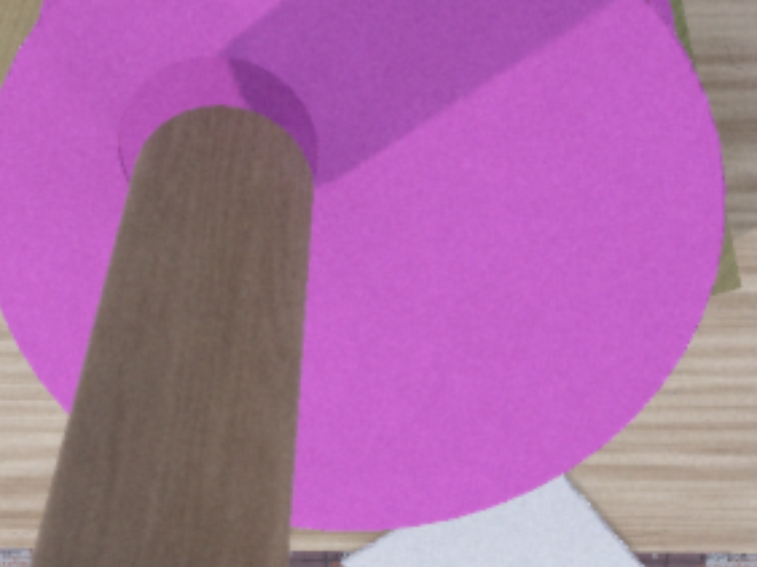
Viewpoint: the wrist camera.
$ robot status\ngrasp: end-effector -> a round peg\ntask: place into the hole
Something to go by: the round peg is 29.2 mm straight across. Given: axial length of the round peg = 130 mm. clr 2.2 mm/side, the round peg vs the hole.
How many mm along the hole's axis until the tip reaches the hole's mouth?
12 mm
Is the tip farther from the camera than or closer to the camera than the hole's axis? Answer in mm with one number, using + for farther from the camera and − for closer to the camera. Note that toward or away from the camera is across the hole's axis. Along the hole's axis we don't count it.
0
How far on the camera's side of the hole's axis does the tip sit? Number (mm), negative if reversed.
0
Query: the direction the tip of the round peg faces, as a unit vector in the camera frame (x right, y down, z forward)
[0.04, -0.63, 0.78]
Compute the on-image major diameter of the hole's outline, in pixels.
202
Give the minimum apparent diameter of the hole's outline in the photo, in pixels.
181
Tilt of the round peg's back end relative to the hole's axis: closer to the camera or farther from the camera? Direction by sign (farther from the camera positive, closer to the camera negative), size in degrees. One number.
0
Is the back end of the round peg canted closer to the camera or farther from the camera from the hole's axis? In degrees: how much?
0°
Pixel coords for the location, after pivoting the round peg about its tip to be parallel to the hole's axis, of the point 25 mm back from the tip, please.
(210, 264)
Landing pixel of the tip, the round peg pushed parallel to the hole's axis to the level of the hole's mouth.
(229, 151)
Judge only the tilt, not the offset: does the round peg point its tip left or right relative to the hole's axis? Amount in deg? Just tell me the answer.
0°
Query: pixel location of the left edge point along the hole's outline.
(118, 132)
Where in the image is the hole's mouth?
(218, 151)
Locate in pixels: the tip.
(224, 184)
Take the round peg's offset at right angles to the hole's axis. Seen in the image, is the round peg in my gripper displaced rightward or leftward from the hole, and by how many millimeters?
Rightward, 2 mm
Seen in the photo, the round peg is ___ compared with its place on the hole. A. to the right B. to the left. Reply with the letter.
A
